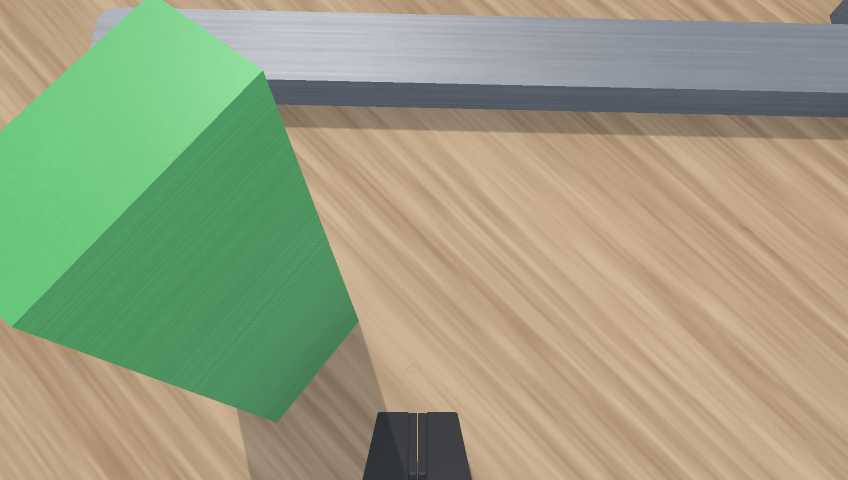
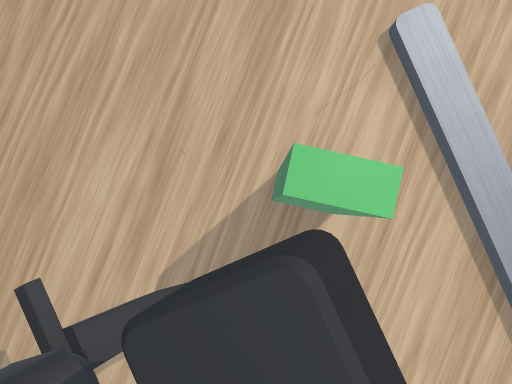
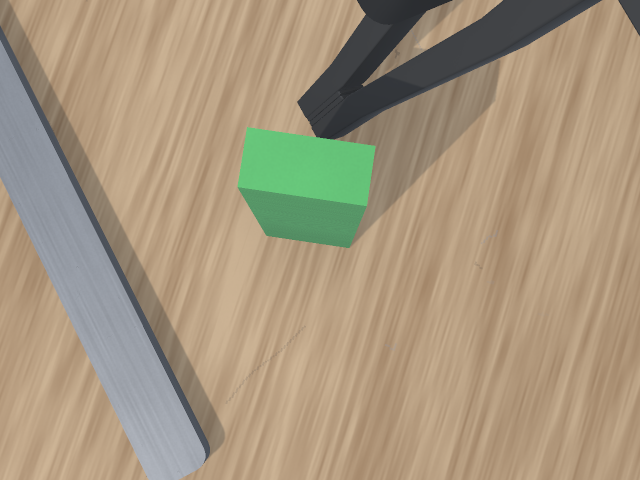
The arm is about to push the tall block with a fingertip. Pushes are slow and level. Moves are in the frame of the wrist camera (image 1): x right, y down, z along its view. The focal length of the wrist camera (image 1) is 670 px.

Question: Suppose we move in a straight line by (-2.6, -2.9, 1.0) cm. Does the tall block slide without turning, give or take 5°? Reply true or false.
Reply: false
